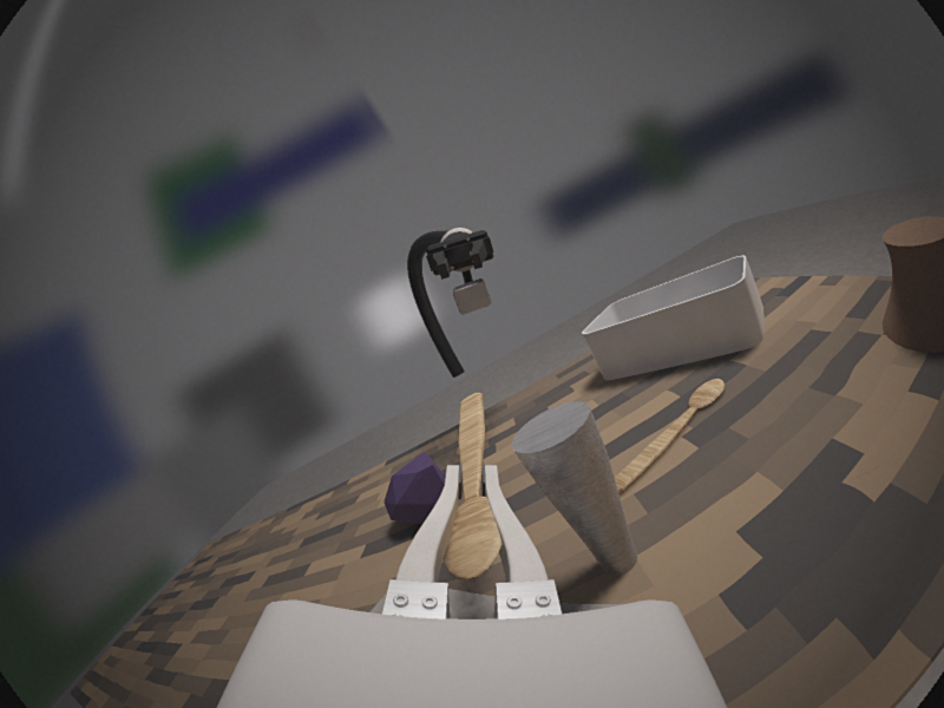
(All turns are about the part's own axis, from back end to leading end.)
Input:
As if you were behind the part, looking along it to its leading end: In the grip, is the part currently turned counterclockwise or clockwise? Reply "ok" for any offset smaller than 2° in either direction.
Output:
Counterclockwise
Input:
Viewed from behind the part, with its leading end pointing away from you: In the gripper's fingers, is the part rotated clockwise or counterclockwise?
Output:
Counterclockwise
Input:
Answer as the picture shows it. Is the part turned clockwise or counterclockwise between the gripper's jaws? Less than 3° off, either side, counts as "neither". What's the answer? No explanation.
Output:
Counterclockwise
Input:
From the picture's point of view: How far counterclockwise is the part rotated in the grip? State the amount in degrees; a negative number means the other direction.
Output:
32
